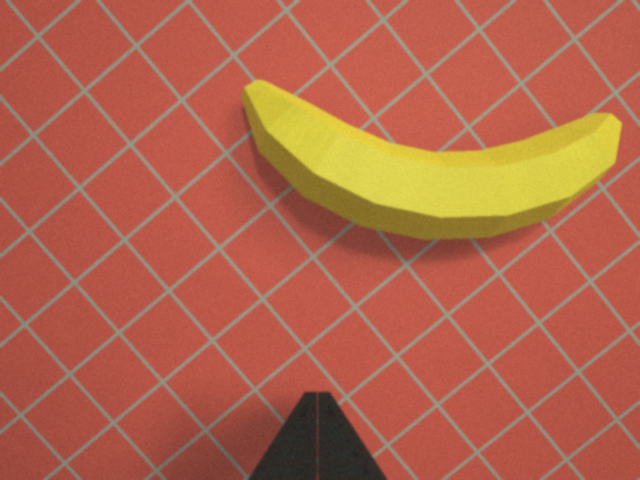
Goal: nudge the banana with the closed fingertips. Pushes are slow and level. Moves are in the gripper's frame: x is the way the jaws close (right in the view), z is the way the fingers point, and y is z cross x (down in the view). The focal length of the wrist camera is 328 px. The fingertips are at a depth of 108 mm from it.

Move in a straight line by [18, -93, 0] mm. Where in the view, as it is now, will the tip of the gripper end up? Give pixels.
[373, 121]

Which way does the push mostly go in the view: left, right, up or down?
up

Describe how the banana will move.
It slides, and turns clockwise by about 35° (seen from above).
